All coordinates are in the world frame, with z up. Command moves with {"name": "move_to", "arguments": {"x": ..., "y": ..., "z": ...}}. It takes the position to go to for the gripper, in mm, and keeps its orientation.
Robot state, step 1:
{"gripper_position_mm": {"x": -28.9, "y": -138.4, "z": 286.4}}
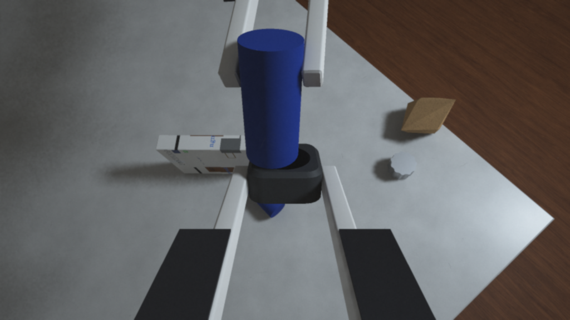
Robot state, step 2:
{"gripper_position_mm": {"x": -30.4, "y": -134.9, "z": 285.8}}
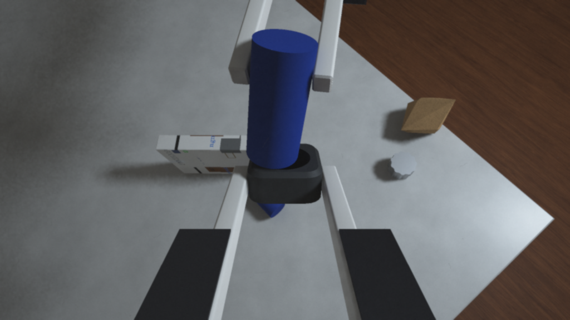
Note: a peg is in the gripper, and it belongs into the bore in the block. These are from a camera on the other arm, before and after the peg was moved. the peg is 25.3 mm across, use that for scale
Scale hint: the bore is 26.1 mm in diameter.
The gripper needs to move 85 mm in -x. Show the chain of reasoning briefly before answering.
Now at {"x": -30.4, "y": -134.9, "z": 285.8}
Move by {"x": -85.0, "y": 0.0, "z": 0.0}
x: -30.4 - 85.0 = -115.4
y: -134.9 + 0.0 = -134.9
z: 285.8 + 0.0 = 285.8
So: {"name": "move_to", "arguments": {"x": -115.4, "y": -134.9, "z": 285.8}}

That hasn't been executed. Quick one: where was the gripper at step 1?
{"x": -28.9, "y": -138.4, "z": 286.4}

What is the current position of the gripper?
{"x": -30.4, "y": -134.9, "z": 285.8}
